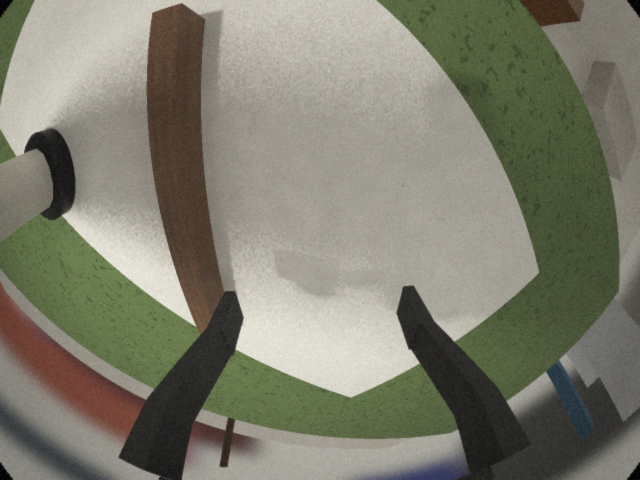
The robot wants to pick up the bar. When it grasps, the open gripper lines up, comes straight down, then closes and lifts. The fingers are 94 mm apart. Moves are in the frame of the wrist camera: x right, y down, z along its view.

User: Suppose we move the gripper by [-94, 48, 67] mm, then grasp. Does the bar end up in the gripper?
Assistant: Yes.

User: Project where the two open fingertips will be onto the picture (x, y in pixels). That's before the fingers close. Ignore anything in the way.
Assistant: [177, 327] and [267, 333]

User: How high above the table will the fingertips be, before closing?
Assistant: 14 mm
